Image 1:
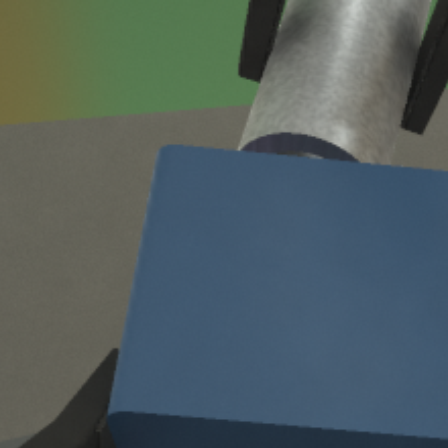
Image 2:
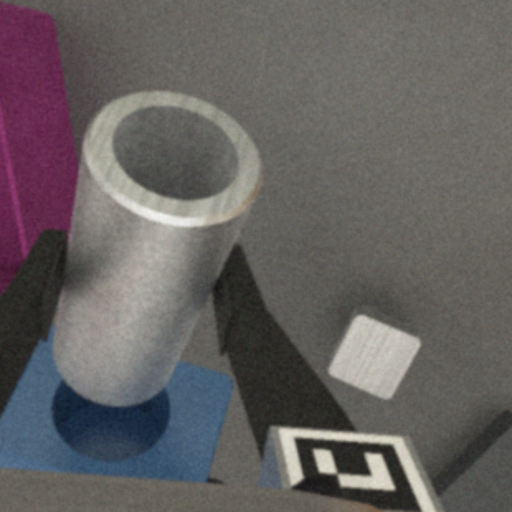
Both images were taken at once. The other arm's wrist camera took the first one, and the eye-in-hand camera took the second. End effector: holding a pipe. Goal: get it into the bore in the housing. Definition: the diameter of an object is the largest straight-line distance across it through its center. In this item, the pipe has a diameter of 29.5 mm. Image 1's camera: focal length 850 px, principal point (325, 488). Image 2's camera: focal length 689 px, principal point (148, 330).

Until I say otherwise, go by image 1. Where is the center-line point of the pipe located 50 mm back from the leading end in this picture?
(358, 11)
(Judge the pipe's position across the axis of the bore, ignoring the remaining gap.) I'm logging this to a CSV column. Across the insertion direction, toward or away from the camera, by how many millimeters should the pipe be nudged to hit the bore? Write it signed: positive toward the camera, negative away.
6
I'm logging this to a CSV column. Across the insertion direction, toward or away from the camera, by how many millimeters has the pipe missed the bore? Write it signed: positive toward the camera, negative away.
-6
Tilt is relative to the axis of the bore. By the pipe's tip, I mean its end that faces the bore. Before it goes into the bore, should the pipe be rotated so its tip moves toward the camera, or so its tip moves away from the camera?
It should be rotated so its tip moves toward the camera.
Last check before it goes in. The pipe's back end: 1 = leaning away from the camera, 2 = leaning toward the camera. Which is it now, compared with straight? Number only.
2
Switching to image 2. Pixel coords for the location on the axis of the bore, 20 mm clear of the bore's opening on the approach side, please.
(112, 363)
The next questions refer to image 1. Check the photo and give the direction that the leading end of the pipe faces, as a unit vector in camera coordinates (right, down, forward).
[-0.22, 0.91, -0.36]
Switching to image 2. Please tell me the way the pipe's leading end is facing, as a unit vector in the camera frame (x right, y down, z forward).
[-0.19, 0.51, 0.84]
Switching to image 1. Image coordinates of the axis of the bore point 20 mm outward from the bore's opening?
(315, 157)
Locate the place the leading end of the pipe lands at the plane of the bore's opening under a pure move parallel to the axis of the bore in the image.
(299, 261)
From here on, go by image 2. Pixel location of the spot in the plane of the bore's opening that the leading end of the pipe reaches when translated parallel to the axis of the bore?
(113, 387)
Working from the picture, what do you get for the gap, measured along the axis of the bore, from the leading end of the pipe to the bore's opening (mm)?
17 mm
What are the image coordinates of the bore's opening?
(111, 407)
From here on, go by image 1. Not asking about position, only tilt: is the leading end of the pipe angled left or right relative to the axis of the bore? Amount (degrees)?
Left, 9°
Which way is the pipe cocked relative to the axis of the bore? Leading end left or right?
Left
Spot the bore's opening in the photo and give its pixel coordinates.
(307, 241)
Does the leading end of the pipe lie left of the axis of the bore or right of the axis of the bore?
Left
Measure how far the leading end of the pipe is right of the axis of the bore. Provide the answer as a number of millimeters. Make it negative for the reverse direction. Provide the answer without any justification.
-1
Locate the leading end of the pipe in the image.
(305, 191)
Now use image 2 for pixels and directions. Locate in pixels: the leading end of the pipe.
(115, 349)
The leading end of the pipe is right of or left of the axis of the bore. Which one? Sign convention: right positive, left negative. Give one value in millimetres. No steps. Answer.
1
